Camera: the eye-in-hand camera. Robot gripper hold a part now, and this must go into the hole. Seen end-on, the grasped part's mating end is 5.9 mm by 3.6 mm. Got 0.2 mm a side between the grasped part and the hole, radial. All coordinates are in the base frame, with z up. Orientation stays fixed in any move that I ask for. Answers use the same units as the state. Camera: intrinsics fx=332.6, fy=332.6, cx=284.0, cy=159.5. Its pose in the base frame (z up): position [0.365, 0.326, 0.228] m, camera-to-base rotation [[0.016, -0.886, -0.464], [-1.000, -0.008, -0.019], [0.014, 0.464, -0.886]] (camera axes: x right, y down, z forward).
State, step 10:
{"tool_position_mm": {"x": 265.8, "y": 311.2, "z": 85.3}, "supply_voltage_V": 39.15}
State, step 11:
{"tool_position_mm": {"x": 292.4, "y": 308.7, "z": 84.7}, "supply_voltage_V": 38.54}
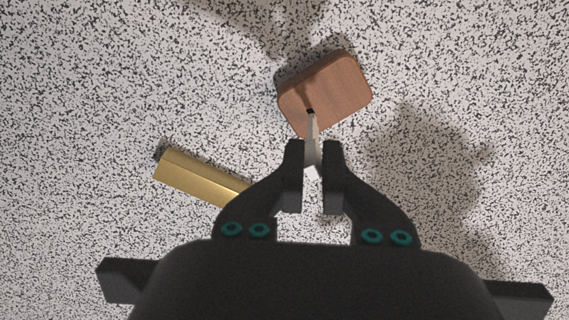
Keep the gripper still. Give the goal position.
{"x": 292.4, "y": 308.7, "z": 84.7}

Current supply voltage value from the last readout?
38.54 V

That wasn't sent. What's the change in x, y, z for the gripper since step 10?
{"x": 26.6, "y": -2.5, "z": -0.6}

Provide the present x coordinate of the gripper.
292.4

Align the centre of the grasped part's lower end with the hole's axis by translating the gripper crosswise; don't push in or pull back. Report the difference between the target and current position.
{"x": 2.6, "y": 1.5, "z": 0.0}
